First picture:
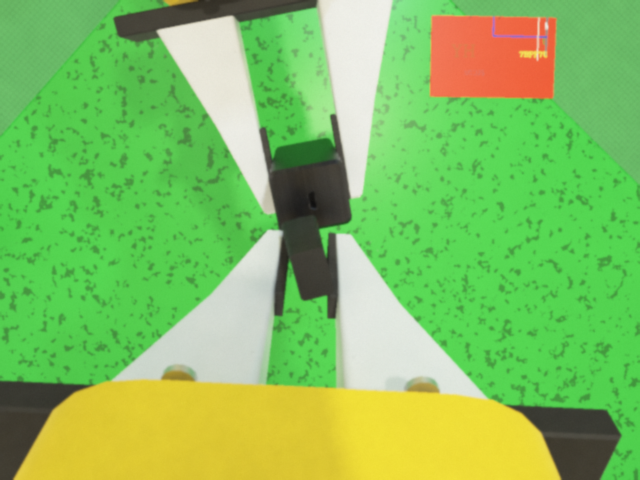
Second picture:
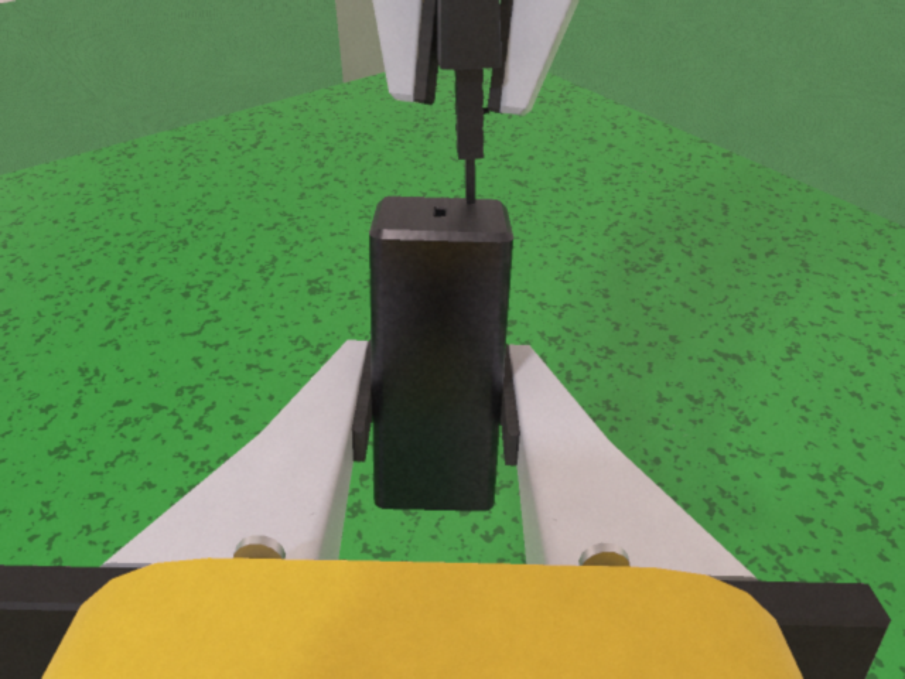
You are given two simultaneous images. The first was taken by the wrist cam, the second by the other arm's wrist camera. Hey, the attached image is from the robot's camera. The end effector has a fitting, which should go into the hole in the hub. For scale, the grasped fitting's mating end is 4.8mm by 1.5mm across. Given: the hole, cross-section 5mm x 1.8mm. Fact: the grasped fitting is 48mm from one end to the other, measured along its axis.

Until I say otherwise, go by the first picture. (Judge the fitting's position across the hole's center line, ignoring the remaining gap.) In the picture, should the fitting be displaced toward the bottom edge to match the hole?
No

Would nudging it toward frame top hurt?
No

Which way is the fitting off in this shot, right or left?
It's off to the left.

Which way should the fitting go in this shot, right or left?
It should go right.

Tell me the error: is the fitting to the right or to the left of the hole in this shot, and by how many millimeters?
To the left, 3.8 millimeters

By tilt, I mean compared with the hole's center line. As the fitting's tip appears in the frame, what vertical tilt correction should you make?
Tip tilted up

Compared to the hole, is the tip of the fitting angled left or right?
Left.
